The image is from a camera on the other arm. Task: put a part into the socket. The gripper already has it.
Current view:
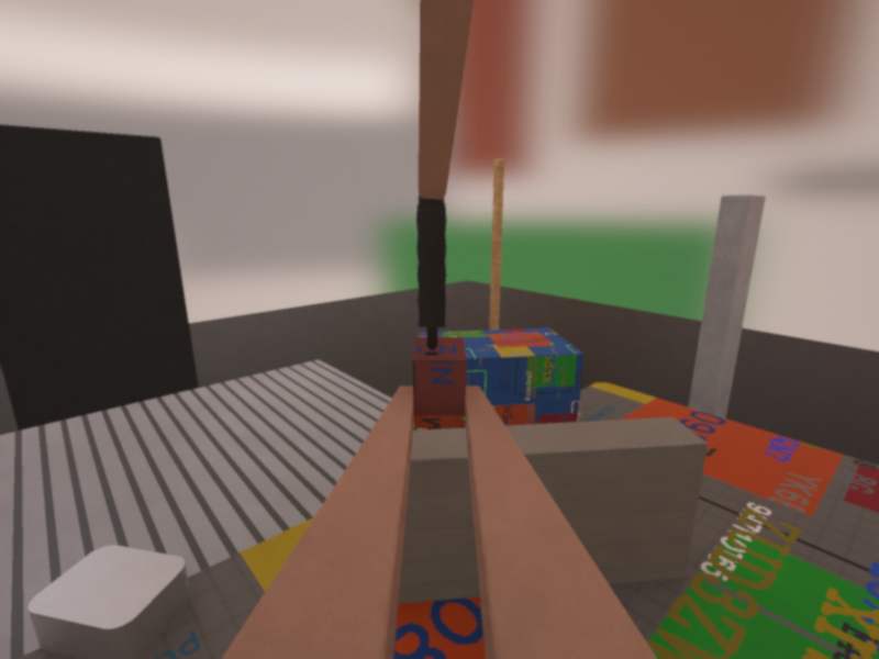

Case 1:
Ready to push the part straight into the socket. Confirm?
Yes. It's lined up and straight, so guide it straight in.
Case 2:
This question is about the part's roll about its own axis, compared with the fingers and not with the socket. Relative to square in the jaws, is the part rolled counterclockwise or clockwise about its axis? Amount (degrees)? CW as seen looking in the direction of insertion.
Unclear from this view: somewhere between 38° clockwise and 10° counterclockwise. I'd look again from closer, or from another side.
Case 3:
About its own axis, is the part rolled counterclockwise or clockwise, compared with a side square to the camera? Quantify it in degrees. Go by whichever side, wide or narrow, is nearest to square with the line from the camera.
Hard to tell from this view: somewhere between 38° clockwise and 11° counterclockwise. I'd look again from closer, or from another side.
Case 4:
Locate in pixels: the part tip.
(432,349)
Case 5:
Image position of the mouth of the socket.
(432,353)
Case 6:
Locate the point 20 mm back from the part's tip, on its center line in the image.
(432,294)
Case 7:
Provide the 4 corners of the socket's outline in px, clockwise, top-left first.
(426,352), (438,352), (438,355), (425,355)
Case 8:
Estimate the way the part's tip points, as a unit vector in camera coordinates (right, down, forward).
[0.00, 0.94, 0.35]
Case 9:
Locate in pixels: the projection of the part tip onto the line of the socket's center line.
(431,349)
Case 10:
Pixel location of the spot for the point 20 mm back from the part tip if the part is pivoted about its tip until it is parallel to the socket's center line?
(432,294)
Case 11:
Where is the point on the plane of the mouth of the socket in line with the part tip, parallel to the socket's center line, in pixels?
(432,353)
